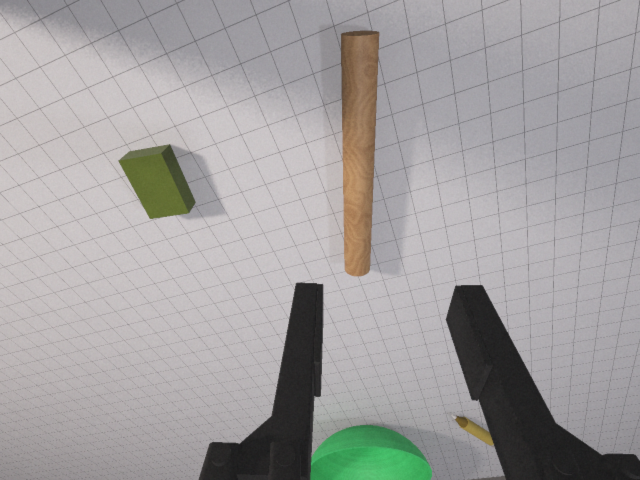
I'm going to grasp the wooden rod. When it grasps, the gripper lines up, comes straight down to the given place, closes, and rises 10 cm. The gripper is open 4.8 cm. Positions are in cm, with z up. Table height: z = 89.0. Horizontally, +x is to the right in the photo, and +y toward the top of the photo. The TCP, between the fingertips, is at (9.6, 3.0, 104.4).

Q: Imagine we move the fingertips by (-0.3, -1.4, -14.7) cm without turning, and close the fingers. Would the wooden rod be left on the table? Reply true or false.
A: false
